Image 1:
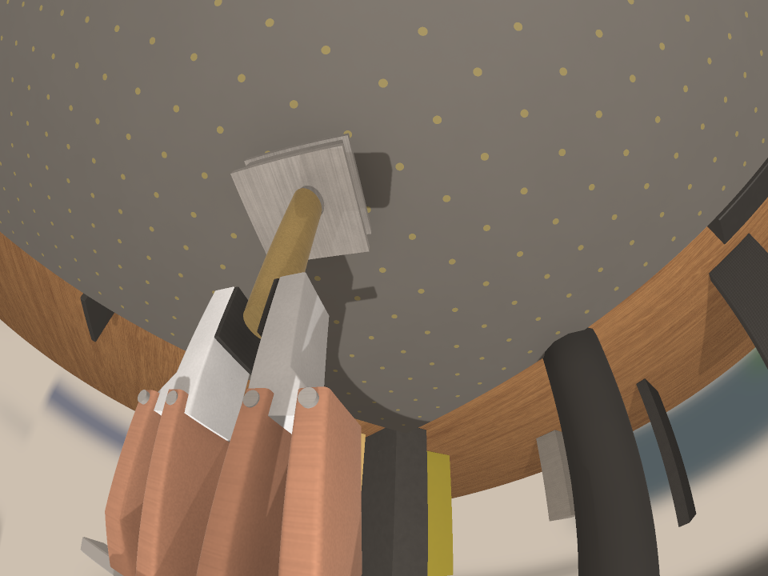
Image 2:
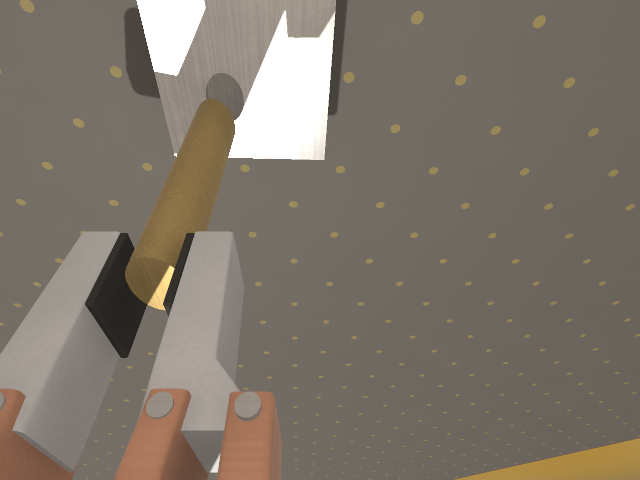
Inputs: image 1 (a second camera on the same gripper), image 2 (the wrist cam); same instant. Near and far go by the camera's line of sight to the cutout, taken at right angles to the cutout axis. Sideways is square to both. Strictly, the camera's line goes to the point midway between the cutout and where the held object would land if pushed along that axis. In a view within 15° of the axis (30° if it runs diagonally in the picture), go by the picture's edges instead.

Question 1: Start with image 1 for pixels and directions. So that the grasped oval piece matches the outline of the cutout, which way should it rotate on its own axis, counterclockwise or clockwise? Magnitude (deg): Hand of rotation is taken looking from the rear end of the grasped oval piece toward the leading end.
Clockwise, 3 degrees
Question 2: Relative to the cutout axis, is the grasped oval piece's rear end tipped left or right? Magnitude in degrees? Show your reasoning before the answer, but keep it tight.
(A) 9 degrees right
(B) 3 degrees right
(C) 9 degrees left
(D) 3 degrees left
Leading end at (307, 205)
50 mm back along its center line: (285, 265)
If it were straight, that would be at (280, 262)
The difference has a component of 6.0 px right
At about 2.33 px/mm, that's 6.0 / 2.33 = 2.6 mm
Its rear end leans asin(2.6 / 50) = 3° that way, so its leading end points left
Final answer: B
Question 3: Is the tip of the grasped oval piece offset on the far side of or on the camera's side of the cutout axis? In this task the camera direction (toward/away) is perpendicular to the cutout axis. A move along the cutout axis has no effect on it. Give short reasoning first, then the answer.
Image 1: leading end at (307, 205), cutout at (310, 202)
Image 2: leading end at (216, 124), cutout at (225, 98)
Let g be the gap along the axis, d the offset away from image 1's camera, and s the offset to the right in image 1
s ≈ -1.0 mm
In image 1 it looks 2.4 mm out along the axis: 0.51 g + 0.86 d = 2.4
In image 2 it looks 10.7 mm out along the axis: 0.49 g - 0.81 d - 0.32 s = 10.7
Solving: g = 13.0 mm, d = -4.9 mm
Final answer: Camera's side
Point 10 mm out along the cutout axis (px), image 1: (306, 210)
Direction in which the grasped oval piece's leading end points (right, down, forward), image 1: [0.00, -0.70, 0.71]
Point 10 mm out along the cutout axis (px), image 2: (221, 110)
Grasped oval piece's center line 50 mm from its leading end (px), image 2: (187, 203)
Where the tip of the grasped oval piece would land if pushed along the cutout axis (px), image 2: (220, 108)
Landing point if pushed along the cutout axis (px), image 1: (312, 194)
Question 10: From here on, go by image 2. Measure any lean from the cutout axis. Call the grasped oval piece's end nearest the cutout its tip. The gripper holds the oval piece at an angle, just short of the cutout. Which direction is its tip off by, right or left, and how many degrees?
Right, 3 degrees
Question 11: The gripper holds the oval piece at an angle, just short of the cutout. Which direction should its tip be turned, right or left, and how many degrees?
Left, 3 degrees
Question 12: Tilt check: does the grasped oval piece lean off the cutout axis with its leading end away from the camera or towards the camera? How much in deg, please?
Away, 1 degree
